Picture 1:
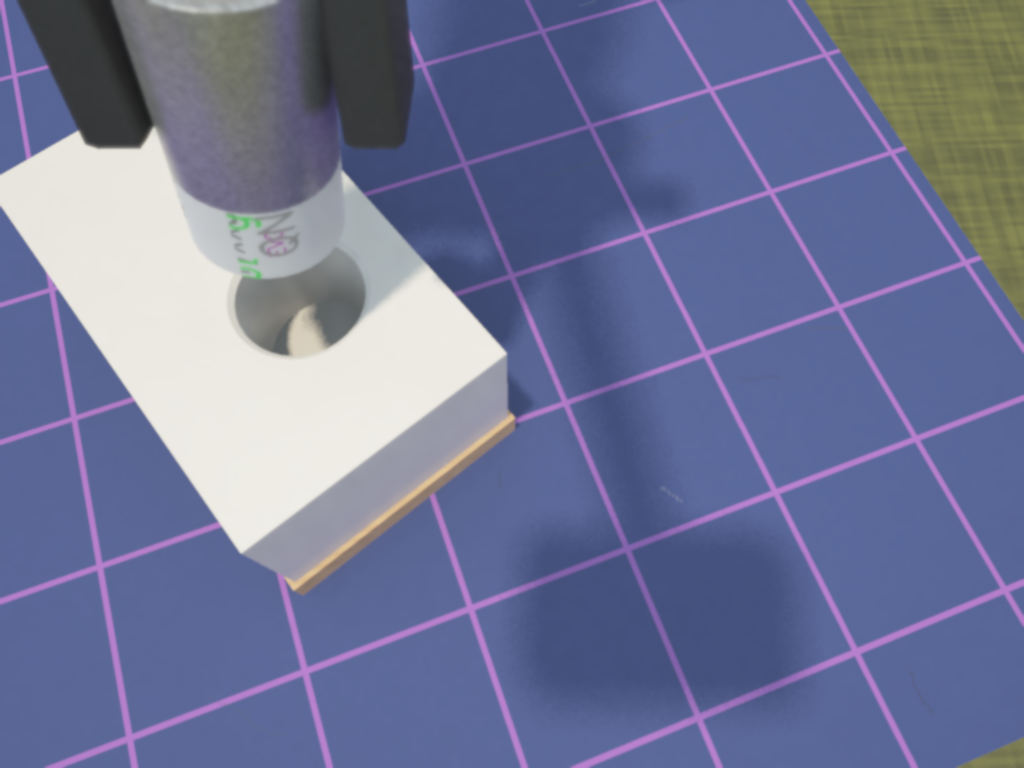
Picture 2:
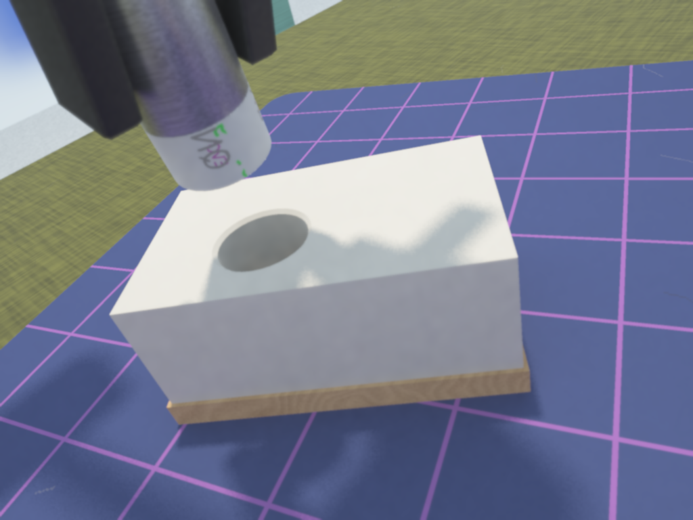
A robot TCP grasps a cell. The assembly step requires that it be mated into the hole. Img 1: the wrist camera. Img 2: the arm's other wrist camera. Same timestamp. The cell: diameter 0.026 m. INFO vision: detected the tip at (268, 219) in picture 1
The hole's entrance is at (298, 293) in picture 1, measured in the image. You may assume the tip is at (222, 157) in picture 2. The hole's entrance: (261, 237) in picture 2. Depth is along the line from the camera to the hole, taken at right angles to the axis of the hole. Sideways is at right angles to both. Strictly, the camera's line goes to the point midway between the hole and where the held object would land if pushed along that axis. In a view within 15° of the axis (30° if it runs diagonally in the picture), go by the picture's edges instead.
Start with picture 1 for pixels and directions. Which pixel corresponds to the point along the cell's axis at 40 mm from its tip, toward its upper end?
(227, 13)

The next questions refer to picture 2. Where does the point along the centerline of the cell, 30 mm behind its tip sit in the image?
(165, 45)

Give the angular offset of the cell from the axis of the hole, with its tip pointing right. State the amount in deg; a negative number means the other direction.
3.6

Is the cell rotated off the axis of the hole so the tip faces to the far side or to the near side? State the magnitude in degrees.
Far side, 10.1°

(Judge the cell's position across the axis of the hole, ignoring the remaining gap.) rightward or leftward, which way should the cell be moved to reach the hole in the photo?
rightward

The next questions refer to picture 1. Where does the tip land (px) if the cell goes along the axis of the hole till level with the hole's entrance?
(306, 293)

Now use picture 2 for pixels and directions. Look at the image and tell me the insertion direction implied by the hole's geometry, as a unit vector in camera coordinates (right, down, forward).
[0.23, 0.77, 0.60]

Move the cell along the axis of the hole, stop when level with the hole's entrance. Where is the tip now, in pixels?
(257, 240)

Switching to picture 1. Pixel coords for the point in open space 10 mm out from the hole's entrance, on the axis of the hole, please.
(285, 268)

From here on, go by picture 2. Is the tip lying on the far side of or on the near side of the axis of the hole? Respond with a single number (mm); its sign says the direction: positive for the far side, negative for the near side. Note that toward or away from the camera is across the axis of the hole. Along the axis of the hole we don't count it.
-0.8

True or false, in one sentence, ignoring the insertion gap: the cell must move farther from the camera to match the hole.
True, it must move farther from the camera.

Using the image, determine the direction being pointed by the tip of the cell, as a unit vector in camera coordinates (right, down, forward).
[0.23, 0.64, 0.73]

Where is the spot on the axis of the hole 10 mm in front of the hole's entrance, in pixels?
(249, 208)

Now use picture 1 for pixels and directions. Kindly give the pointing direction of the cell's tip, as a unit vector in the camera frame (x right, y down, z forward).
[-0.14, 0.48, 0.86]

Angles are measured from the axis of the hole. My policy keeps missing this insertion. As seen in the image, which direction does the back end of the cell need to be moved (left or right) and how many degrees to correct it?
Left, 10.4 degrees
